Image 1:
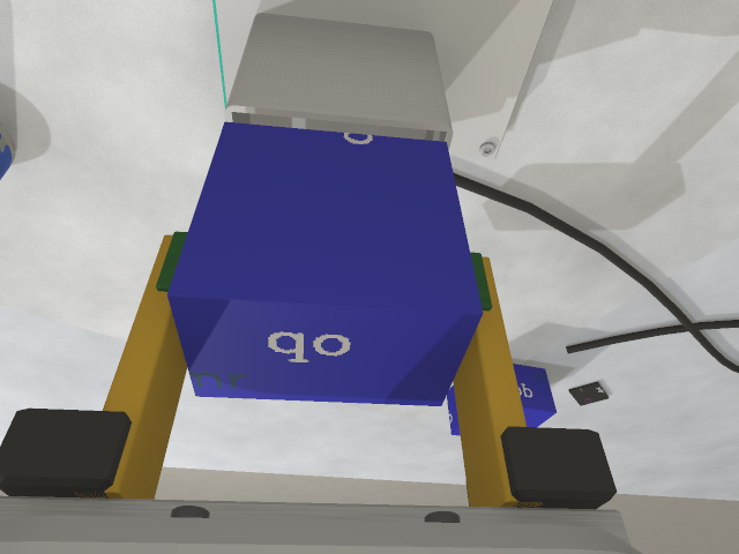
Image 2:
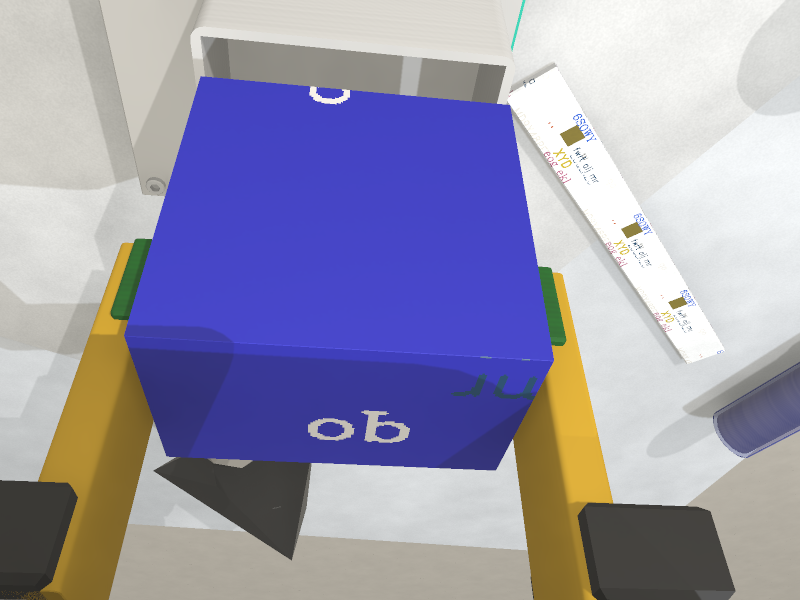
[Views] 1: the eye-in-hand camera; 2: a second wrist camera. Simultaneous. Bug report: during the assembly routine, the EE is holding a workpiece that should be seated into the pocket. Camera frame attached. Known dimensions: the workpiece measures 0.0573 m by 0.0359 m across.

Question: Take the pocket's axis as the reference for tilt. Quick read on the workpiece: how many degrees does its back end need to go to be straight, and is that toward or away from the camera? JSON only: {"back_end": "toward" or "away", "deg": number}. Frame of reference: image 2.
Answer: {"back_end": "toward", "deg": 2.1}

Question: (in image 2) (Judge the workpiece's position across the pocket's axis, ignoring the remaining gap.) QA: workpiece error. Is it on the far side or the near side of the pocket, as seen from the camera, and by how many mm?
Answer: Far side, 2.3 mm

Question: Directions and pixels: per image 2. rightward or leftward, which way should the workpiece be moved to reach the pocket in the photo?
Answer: leftward

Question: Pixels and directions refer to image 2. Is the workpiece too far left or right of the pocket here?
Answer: right

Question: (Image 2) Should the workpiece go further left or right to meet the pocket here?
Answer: left
